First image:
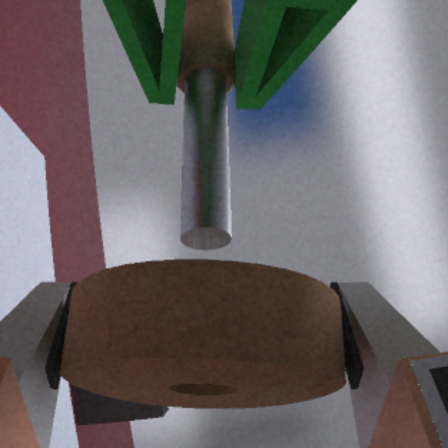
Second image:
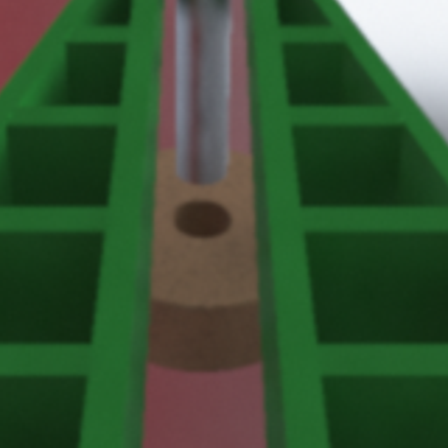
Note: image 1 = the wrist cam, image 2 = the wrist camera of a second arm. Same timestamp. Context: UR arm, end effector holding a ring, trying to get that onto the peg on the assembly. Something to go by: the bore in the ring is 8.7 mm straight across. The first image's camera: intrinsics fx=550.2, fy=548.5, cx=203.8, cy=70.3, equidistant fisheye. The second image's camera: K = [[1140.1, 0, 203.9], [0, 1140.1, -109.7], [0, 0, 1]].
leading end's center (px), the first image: [205, 310]
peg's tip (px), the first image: [205, 239]
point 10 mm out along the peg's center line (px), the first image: [205, 306]
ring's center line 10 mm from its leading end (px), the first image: [202, 382]
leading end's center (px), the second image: [202, 218]
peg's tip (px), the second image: [201, 170]
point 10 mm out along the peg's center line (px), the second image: [201, 229]
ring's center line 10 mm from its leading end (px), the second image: [199, 274]
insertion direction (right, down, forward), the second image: [0.01, -0.93, -0.36]
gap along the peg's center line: 10 mm
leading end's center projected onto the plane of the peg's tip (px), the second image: [202, 160]
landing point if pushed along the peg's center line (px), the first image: [205, 246]
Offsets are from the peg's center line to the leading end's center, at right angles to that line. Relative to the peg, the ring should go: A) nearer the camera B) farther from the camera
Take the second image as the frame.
A
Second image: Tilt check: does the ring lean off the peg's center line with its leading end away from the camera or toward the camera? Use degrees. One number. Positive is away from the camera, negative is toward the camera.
-1.1
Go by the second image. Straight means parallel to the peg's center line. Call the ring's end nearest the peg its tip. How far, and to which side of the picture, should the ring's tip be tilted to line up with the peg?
1.8° to the left
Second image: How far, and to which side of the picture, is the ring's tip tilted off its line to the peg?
1.8° to the right
